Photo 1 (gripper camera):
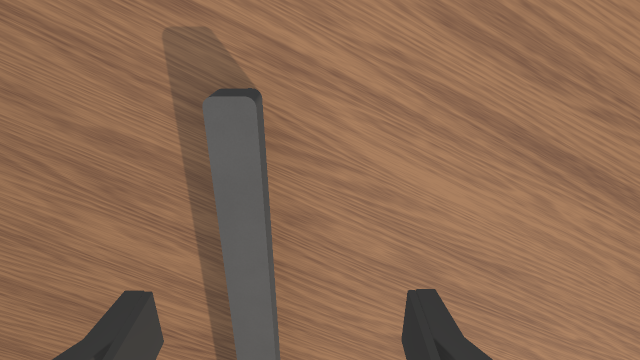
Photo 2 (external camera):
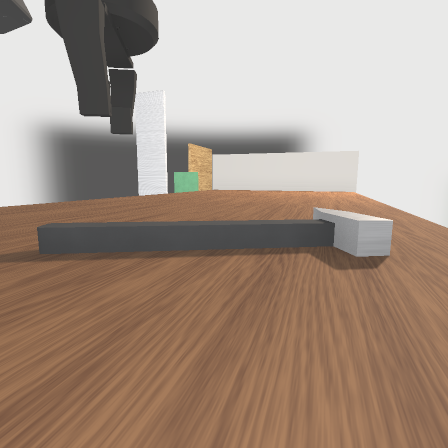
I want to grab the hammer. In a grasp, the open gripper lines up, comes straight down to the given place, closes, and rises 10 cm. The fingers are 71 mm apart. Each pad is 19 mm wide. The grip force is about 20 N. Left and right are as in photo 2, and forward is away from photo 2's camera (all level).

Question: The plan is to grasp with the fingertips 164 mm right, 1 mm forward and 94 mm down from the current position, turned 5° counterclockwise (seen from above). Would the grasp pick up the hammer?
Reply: Yes
